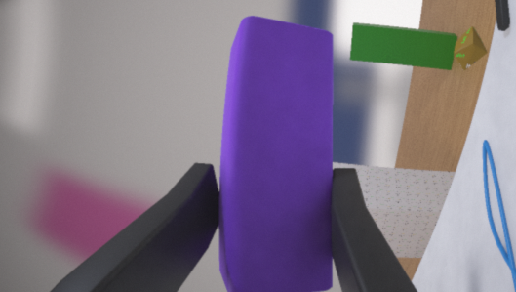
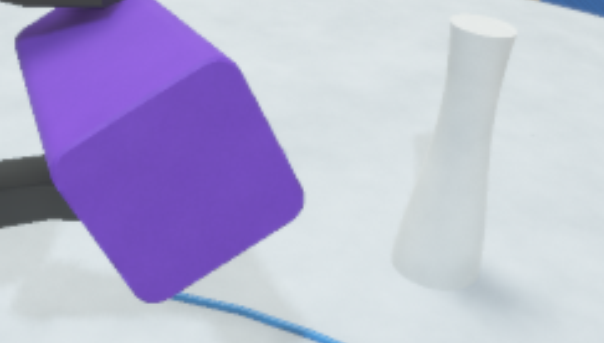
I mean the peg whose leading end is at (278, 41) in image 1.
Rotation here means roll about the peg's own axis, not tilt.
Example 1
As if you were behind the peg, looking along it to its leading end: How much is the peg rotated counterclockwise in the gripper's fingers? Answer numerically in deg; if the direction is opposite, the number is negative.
-26
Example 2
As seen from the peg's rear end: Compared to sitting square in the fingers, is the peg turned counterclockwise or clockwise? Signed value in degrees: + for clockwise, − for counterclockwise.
26
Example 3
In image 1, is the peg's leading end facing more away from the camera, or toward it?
Away
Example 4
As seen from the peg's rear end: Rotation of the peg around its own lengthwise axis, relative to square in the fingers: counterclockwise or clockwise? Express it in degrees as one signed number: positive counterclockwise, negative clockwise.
-26
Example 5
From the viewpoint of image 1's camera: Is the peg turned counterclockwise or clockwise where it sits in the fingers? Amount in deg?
26° clockwise
